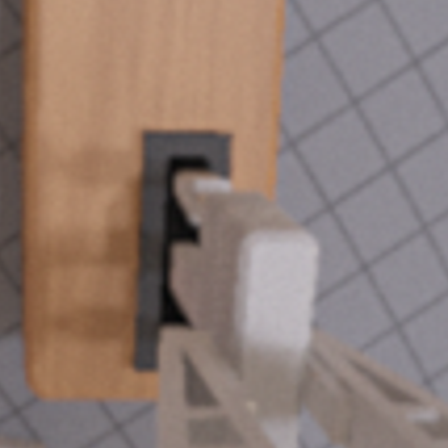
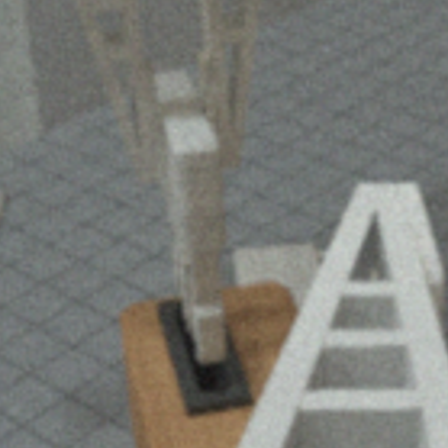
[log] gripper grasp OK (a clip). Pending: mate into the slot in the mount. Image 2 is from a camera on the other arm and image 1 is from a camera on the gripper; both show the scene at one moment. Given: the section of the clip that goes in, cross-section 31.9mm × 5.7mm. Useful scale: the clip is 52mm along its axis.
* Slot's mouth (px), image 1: (183, 256)
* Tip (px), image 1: (190, 265)
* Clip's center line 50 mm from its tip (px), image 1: (265, 386)
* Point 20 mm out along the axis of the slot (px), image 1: (206, 293)
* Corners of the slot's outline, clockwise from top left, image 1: (166, 153), (211, 155), (198, 354), (156, 354)
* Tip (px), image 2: (200, 322)
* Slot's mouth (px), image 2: (201, 346)
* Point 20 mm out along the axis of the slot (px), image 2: (195, 269)
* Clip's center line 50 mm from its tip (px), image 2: (182, 113)
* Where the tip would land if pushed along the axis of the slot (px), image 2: (202, 347)
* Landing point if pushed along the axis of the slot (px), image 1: (183, 253)
